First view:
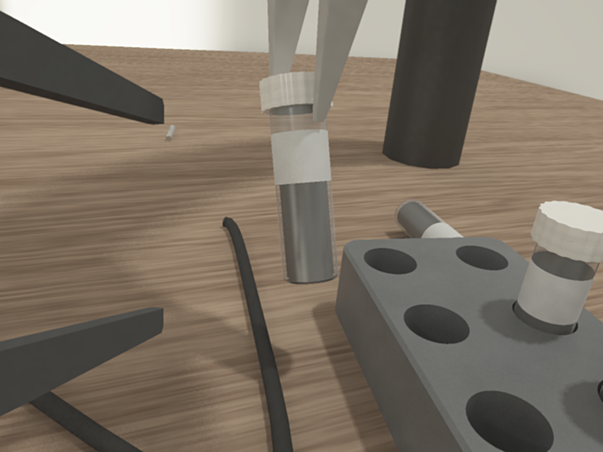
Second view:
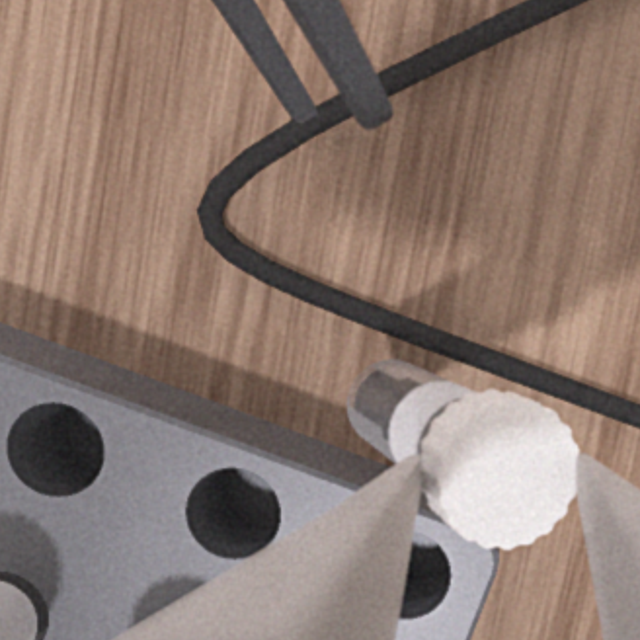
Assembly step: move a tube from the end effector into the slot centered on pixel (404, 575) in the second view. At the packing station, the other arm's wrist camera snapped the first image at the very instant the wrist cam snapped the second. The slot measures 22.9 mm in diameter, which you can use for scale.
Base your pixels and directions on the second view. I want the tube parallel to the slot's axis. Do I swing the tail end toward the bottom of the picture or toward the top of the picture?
up
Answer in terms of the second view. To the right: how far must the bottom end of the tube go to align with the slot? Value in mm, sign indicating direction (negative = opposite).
2.4
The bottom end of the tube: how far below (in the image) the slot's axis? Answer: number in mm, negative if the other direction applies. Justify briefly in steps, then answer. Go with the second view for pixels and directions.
Tip at [389, 402], slot at [404, 575]
Gap along the axis ≈ 3.8 mm
Pushed straight in, it lands at [391, 400]
Its miss has a component of 174.9 px toward the top of the picture
Scale that way ≈ 4.02 px/mm
Offset = 174.9 / 4.02 = 43.5 mm
Answer: -43.5
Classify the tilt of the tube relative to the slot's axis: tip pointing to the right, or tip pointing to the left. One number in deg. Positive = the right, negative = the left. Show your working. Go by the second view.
Tip at [389, 402]
50 mm back along its center line: [463, 446]
If it were straight, that would be at [357, 433]
The difference has a component of 102.9 px to the right
At about 5.38 px/mm, that's 102.9 / 5.38 = 19.1 mm
Its tail end leans asin(19.1 / 50) = 22° that way, so its tip points to the left
Answer: -22
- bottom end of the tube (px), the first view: [310, 279]
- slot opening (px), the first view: [390, 260]
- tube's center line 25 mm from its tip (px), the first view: [305, 212]
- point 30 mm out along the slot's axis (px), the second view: [391, 616]
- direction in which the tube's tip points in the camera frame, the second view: [-0.42, -0.19, 0.89]
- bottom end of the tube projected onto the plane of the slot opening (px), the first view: [309, 287]
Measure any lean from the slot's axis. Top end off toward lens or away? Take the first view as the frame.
away
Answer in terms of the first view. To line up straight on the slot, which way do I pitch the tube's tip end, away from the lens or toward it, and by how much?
Away from the lens, 19°
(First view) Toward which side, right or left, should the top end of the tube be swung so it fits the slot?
right
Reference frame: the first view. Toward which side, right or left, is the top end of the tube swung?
left
